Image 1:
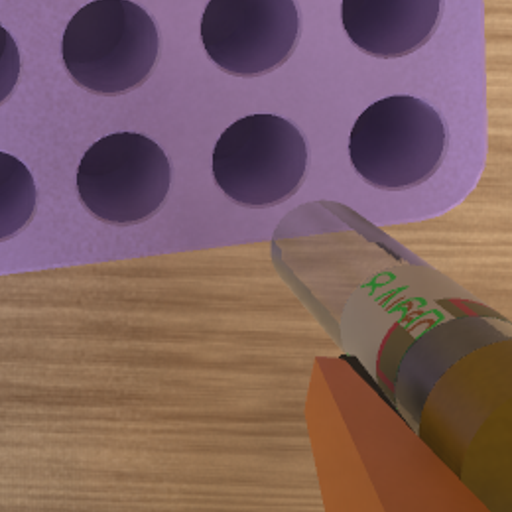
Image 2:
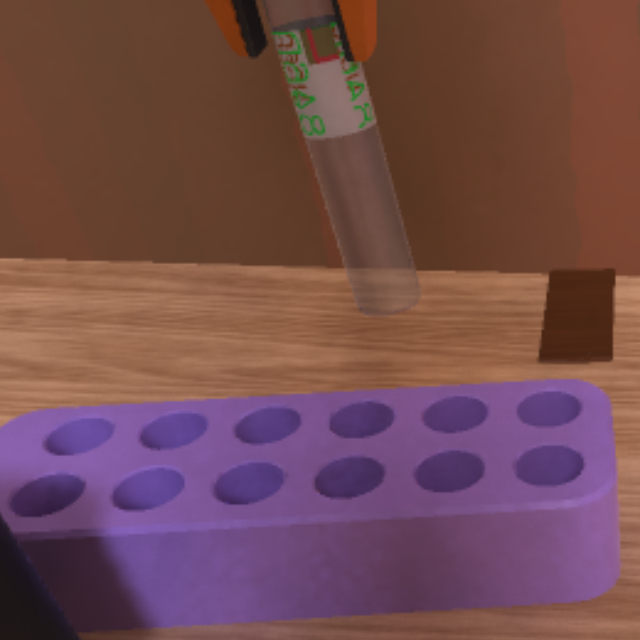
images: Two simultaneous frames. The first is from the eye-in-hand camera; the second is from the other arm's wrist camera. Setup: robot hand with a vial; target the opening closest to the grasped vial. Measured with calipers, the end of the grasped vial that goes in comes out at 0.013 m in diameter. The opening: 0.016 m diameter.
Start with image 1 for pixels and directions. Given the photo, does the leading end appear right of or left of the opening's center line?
left

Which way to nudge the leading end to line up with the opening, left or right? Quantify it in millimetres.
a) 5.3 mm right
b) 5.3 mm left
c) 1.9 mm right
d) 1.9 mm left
a

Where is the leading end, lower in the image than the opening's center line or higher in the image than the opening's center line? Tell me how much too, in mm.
lower, 0.5 mm

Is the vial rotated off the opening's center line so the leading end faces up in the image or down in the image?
down

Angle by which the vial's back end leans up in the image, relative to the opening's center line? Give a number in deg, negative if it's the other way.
+5

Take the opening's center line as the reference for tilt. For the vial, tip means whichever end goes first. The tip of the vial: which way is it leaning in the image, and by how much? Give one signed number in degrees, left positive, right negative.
-6°

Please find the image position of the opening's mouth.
x=260, y=160

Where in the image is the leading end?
x=319, y=247

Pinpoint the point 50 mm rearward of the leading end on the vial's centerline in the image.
x=482, y=397

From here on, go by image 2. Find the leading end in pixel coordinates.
x=390, y=304

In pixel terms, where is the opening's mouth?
x=449, y=469

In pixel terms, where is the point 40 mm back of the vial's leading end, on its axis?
x=326, y=79

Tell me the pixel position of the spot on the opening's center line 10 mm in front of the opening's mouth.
x=442, y=433

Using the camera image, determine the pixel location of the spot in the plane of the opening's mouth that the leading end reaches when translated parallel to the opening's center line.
x=426, y=470

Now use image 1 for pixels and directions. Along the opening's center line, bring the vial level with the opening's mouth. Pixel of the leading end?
x=229, y=163
